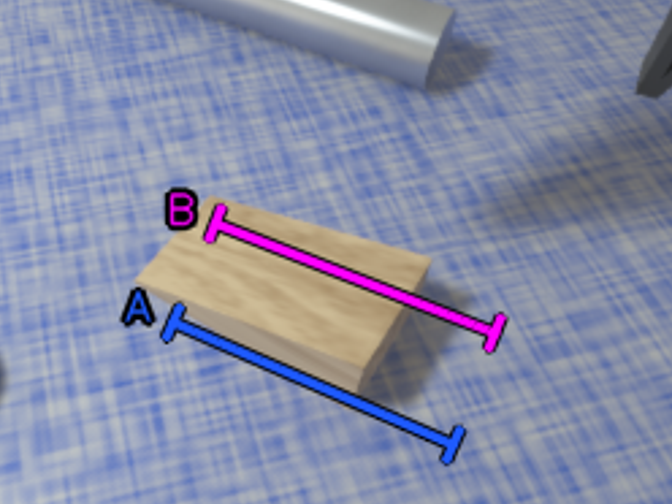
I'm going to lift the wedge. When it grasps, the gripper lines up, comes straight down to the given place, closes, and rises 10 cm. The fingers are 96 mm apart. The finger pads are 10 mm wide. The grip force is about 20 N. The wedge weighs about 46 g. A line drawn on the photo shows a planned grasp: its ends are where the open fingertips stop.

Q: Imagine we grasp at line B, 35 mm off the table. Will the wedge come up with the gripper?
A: No.
